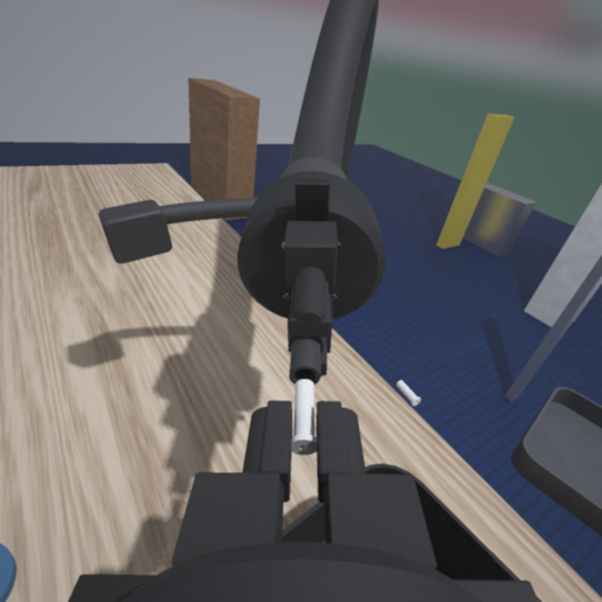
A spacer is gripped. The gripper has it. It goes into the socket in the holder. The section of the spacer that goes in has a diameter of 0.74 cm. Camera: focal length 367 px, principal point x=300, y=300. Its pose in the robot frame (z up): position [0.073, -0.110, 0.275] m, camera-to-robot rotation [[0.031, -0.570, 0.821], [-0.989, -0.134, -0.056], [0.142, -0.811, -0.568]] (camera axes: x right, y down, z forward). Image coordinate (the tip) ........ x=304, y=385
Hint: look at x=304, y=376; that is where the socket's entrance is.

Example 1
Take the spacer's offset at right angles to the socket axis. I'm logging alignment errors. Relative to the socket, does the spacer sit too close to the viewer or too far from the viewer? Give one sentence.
It sits too far from the viewer.
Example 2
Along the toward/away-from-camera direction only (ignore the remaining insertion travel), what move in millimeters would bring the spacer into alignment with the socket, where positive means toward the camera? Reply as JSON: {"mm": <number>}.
{"mm": 2.4}
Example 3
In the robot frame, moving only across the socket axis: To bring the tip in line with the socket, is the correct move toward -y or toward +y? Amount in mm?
0.3 mm +y
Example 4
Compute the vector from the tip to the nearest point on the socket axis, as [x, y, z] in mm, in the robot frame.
[-0.1, 0.3, 2.4]
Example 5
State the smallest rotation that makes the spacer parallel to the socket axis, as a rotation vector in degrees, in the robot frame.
[0, 0, -1]
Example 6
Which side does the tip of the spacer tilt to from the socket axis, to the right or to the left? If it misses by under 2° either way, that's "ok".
ok
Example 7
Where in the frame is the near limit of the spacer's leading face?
x=304, y=379
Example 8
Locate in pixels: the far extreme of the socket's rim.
x=304, y=384
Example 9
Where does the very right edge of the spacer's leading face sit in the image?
x=313, y=385
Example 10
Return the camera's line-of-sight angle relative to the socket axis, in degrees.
50
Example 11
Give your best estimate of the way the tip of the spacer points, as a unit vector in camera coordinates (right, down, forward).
[0.01, -0.62, 0.79]
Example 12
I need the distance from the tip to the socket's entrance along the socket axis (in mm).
2.3
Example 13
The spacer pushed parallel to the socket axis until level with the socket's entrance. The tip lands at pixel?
x=304, y=380
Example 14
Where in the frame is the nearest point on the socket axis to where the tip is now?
x=304, y=381
